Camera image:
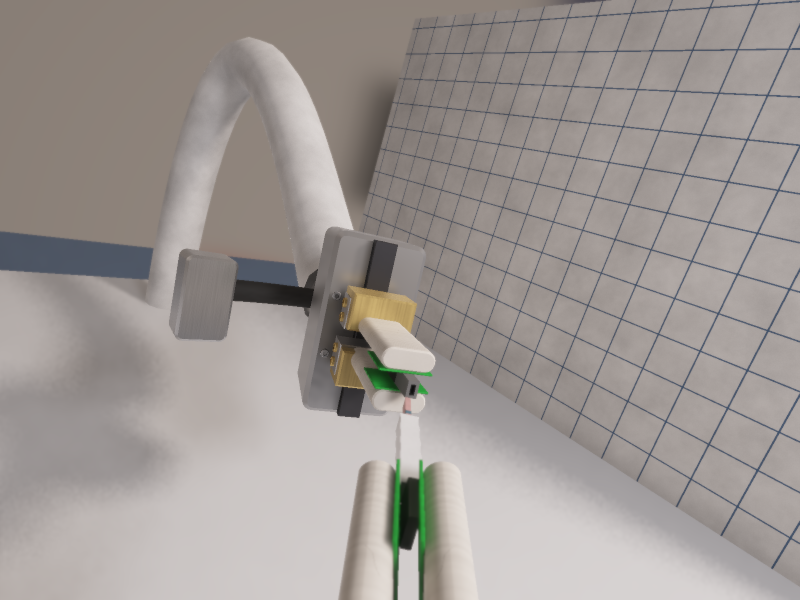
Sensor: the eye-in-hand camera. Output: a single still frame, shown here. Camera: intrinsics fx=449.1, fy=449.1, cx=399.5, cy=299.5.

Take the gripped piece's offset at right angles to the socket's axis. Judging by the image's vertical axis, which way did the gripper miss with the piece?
Up

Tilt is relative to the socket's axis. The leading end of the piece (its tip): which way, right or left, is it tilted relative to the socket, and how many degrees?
Right, 16°

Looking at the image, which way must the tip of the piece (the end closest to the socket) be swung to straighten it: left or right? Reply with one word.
left

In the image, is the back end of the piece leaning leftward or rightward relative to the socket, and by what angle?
Leftward, 16°

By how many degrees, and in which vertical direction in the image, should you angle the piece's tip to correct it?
2° down

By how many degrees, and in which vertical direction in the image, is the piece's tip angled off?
2° up

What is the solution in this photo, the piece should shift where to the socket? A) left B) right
B

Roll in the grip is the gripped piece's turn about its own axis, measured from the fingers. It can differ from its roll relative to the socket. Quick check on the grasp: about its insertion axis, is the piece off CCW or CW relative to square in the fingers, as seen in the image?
CW

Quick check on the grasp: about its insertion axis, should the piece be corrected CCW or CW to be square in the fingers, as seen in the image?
CCW

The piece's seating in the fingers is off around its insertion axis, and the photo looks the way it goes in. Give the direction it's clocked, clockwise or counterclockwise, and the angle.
clockwise, 14°
